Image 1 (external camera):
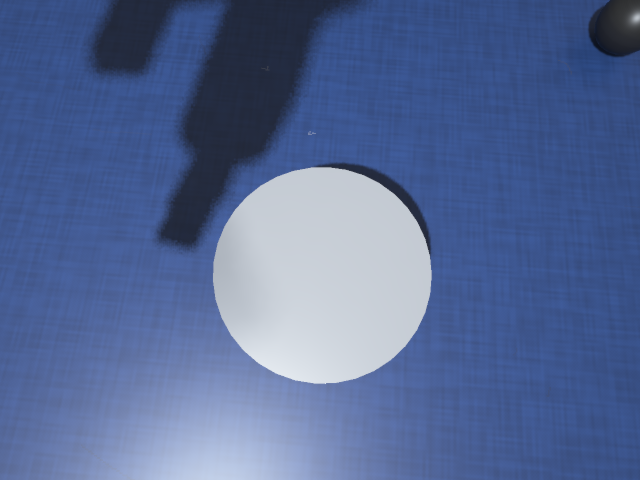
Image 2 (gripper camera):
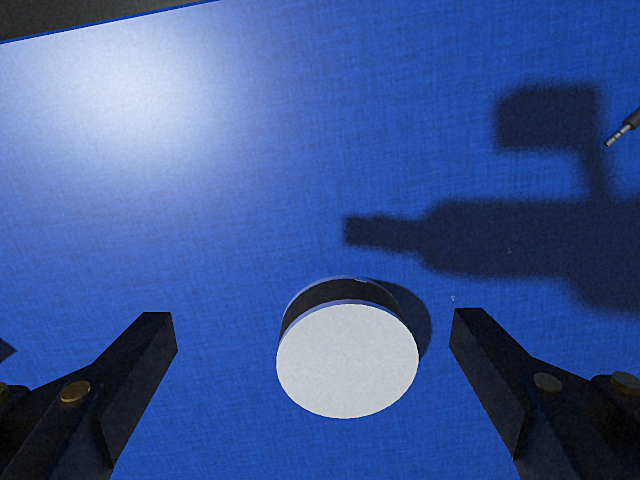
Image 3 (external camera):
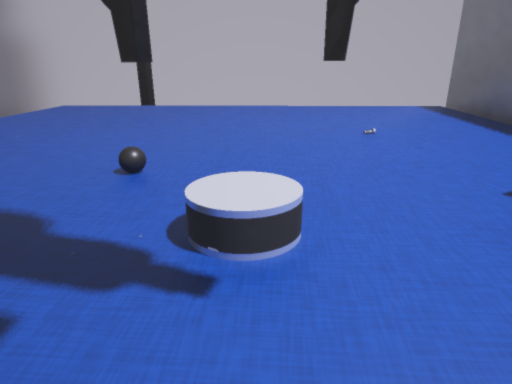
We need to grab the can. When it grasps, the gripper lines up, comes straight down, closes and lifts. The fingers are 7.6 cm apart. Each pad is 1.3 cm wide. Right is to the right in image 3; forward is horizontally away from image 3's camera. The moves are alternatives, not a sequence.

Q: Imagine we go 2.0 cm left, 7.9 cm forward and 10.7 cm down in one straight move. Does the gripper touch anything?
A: Yes.

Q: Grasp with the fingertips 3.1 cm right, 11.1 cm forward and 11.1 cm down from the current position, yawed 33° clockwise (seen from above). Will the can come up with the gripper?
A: No.

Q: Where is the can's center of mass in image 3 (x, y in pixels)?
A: [244, 210]
